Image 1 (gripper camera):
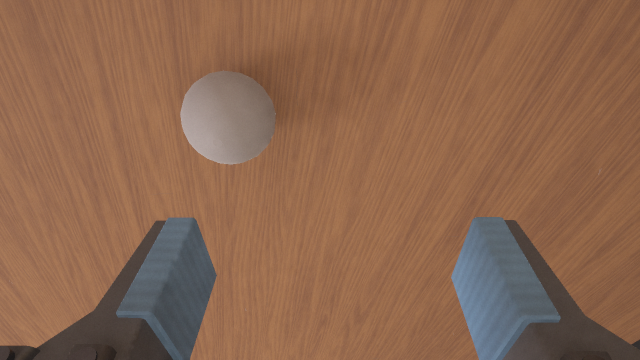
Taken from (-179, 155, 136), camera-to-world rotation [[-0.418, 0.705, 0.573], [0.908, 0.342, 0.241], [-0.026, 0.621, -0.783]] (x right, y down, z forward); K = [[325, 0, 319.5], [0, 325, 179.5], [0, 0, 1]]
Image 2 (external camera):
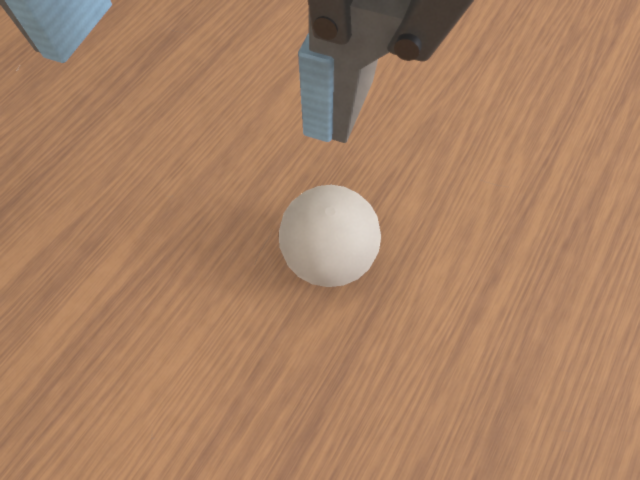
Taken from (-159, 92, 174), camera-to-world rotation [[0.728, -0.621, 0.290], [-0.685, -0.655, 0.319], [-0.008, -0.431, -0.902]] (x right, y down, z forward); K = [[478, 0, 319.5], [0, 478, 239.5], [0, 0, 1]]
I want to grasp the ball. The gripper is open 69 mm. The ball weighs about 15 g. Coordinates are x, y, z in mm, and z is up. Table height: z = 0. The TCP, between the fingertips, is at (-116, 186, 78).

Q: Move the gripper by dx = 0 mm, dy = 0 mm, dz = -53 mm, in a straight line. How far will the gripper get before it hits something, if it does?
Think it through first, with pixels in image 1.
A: Path of the gripper's tip: (332, 249) to (331, 145)
Height above the table: 78 mm to 25 mm
After 41 mm, a finger hits the ball at (221, 145).
Answer: About 41 mm

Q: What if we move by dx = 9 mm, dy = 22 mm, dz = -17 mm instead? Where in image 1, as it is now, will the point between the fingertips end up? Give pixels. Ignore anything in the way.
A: (379, 244)

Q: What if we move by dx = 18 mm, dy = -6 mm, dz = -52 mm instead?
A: (300, 173)
